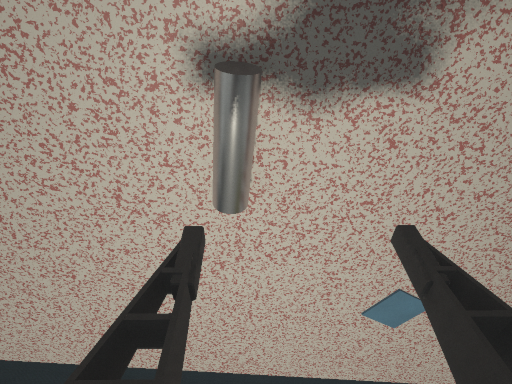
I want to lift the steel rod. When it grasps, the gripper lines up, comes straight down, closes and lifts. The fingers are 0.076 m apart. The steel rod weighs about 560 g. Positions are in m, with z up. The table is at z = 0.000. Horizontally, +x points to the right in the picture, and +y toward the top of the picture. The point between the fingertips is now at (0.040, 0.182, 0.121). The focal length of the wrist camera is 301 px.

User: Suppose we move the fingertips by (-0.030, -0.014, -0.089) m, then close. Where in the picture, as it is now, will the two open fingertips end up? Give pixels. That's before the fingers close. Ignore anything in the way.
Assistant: (177, 152) and (292, 152)

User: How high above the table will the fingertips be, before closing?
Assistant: 0.032 m

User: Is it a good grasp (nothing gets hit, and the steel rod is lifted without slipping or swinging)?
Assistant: No.

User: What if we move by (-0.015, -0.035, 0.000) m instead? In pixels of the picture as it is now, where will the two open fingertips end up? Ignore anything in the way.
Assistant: (181, 286) and (341, 285)

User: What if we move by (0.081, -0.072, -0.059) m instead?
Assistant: (340, 245) and (447, 244)

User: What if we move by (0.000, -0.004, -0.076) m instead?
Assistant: (220, 149) and (344, 149)

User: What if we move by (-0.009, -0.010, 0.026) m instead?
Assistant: (173, 309) and (387, 307)

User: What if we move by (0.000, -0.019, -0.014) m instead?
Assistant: (212, 242) and (370, 241)

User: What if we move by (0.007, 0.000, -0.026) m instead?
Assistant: (226, 193) and (386, 193)
